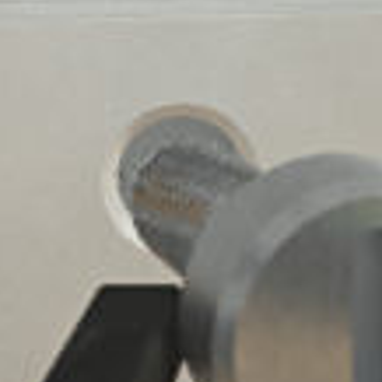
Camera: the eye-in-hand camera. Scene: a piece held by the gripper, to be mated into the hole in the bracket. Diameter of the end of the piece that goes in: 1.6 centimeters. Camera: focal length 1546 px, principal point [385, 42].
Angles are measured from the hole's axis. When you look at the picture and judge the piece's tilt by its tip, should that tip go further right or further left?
The tip should go further right.

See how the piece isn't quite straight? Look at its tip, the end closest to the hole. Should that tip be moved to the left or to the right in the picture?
Right

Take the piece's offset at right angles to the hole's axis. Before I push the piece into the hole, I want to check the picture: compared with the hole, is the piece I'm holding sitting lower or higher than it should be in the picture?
higher
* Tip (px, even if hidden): [188, 198]
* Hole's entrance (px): [181, 180]
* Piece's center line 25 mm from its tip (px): [259, 251]
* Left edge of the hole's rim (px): [117, 184]
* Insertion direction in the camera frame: [-0.19, -0.16, 0.97]

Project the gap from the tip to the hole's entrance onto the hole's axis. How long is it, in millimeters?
Hard to tell from nearly end-on: about 1 to 23 mm. A side view would settle it.
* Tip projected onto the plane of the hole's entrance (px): [181, 174]
